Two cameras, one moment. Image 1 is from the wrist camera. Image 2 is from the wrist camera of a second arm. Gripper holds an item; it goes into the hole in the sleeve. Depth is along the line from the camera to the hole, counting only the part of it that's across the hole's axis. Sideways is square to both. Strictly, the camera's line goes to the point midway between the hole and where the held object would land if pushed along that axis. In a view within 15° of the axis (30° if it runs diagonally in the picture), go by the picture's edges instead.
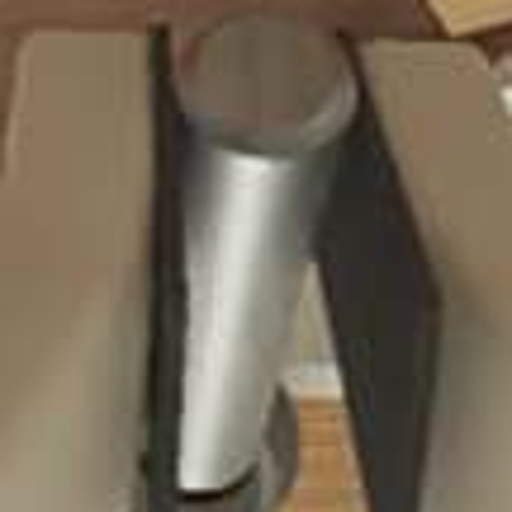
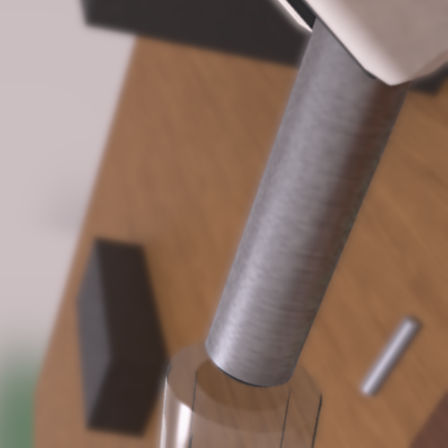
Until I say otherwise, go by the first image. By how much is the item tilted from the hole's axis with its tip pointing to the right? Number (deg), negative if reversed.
-2
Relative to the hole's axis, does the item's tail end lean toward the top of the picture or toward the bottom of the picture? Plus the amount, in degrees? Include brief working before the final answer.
Tip at [199, 434]
50 mm back along its center line: [260, 108]
If it were straight, that would be at [230, 267]
The difference has a component of 163.3 px toward the top of the picture
At about 18.21 px/mm, that's 163.3 / 18.21 = 9.0 mm
Its tail end leans asin(9.0 / 50) = 10° that way, so its tip points toward the bottom of the picture
So: up, 10 degrees
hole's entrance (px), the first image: [196, 440]
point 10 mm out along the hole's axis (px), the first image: [200, 417]
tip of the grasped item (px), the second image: [245, 365]
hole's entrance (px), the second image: [242, 381]
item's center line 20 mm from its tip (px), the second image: [306, 201]
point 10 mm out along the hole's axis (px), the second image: [252, 302]
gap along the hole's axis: 2.3 mm
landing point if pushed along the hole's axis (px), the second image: [242, 382]
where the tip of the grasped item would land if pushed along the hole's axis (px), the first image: [198, 439]
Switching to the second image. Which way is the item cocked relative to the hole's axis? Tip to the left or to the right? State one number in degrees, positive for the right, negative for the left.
-11
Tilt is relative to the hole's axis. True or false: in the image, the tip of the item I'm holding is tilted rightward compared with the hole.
False
